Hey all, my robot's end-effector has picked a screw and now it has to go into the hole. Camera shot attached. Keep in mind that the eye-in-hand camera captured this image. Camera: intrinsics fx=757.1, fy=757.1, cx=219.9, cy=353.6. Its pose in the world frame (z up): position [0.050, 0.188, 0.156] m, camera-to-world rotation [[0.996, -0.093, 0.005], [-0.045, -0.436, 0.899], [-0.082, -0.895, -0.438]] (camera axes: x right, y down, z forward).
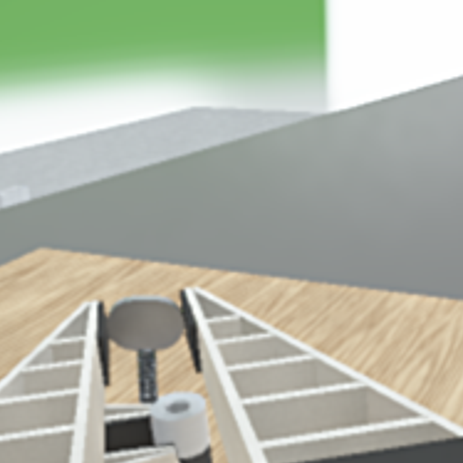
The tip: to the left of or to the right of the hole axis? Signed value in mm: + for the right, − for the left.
-7
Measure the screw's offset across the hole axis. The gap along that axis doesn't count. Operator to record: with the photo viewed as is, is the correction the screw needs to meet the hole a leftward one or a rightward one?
Rightward
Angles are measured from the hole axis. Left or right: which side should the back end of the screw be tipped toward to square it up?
Left
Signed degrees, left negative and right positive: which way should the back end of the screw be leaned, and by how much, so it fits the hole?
-6°
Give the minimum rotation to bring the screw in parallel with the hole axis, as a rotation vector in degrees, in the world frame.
[3, -6, 0]
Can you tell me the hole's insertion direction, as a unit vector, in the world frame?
[0.02, 0.00, -1.00]
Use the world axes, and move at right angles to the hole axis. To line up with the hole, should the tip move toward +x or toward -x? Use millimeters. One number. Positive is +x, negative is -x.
+7
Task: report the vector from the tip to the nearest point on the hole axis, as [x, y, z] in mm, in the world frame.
[6.8, 2.3, 0.1]
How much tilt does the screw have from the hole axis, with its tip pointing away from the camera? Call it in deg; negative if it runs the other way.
-2
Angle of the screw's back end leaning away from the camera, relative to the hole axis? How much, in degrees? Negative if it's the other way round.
+2
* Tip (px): (148,401)
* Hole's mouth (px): (177,405)
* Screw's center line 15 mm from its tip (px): (146,345)
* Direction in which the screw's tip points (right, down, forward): [0.00, 0.92, 0.40]
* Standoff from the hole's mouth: 4 mm
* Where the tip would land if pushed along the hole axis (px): (150,413)
